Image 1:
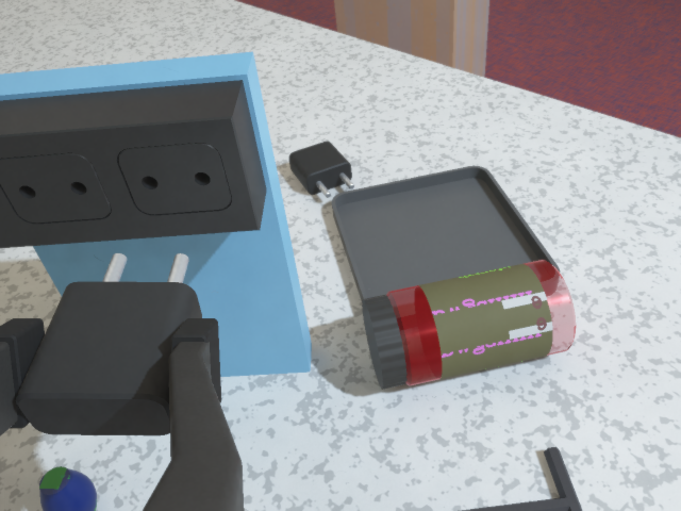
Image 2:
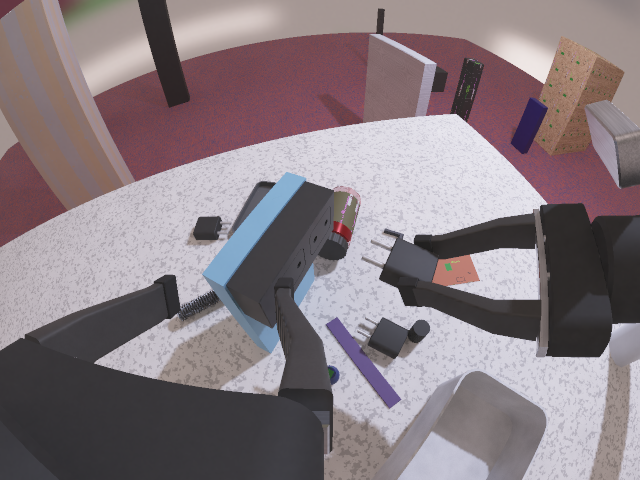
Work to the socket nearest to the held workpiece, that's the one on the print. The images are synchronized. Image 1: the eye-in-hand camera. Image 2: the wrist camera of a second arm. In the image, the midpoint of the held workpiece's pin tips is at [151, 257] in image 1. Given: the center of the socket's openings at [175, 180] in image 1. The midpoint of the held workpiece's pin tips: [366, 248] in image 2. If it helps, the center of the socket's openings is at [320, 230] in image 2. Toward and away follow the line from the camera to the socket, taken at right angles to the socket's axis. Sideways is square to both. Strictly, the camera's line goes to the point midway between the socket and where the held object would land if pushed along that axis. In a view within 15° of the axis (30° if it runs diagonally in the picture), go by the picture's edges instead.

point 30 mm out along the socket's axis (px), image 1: [156, 235]
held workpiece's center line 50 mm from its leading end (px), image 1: [103, 400]
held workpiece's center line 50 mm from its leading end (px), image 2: [425, 274]
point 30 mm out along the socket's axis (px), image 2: [355, 244]
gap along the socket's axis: 39.8 mm
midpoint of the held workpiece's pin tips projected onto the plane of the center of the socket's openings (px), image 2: [321, 230]
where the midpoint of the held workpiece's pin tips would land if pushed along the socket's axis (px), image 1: [178, 182]
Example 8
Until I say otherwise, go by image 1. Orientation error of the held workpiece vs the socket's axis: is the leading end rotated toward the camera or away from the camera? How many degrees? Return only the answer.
toward, 3 degrees
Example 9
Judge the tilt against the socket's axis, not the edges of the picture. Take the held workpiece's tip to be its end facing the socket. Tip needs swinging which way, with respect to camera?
Away from the camera.
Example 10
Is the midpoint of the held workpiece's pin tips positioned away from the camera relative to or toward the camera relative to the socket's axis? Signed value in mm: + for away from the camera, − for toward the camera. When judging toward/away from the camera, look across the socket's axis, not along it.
+0.2
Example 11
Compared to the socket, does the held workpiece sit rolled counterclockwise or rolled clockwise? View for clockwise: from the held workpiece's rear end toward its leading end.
clockwise
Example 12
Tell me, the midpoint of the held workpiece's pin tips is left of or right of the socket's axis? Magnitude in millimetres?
right, 0.9 mm
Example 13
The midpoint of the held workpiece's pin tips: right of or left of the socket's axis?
right
